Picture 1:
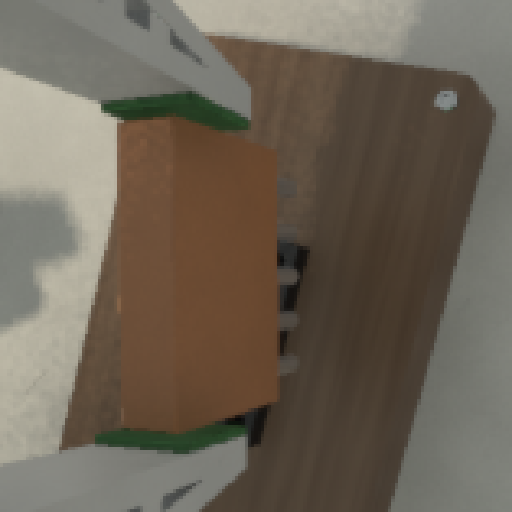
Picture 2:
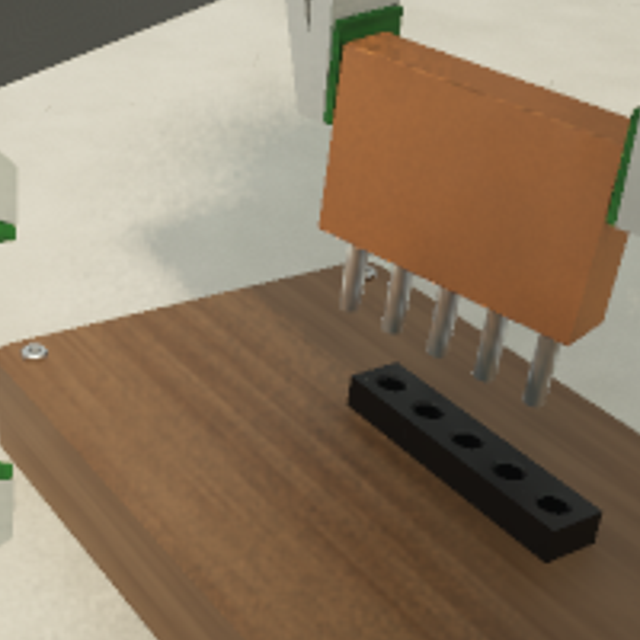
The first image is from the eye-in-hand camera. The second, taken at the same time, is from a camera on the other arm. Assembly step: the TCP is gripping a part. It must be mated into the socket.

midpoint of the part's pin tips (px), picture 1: (290, 276)
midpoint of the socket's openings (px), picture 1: (253, 342)
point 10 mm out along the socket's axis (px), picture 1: (224, 344)
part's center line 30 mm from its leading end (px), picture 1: (191, 276)
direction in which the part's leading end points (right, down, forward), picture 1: [0.37, -0.02, 0.93]
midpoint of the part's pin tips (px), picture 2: (437, 351)
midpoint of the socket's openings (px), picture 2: (467, 438)
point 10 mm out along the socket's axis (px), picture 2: (480, 374)
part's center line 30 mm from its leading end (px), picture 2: (478, 156)
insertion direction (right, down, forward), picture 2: [-0.06, 0.85, 0.52]
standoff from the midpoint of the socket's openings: 4.1 mm
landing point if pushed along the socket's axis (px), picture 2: (432, 376)
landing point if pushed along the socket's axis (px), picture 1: (300, 277)
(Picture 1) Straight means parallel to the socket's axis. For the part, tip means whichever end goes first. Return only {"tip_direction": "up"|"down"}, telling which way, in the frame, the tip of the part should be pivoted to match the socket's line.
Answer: {"tip_direction": "down"}
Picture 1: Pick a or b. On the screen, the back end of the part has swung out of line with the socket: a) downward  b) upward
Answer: a
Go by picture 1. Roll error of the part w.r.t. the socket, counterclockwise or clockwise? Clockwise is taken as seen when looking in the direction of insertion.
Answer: counterclockwise
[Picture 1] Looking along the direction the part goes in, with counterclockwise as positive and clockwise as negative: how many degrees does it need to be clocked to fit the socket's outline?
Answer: -15°
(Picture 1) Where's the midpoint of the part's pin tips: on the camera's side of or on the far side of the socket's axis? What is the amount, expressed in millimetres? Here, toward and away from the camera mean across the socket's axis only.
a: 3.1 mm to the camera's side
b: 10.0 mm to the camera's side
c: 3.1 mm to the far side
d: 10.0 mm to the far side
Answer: b
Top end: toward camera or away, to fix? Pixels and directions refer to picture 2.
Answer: away
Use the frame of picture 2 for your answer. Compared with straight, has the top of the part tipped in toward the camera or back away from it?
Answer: It has tipped 2 degrees in toward the camera.
